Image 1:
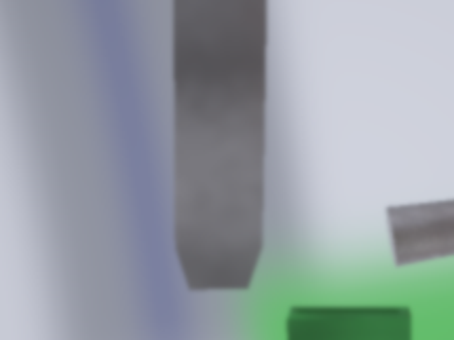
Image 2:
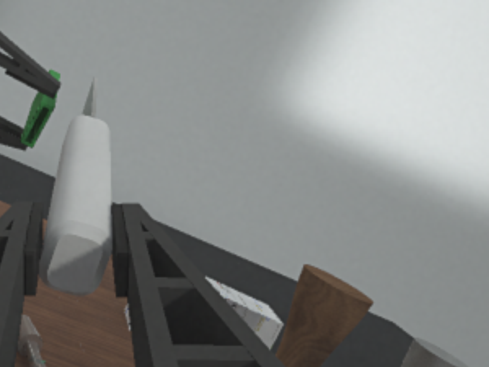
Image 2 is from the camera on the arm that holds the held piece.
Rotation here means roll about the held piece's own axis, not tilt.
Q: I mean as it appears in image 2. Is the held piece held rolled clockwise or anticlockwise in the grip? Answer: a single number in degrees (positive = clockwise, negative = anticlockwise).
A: 17
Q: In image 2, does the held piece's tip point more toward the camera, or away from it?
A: away
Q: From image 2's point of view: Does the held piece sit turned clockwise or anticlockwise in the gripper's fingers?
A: clockwise
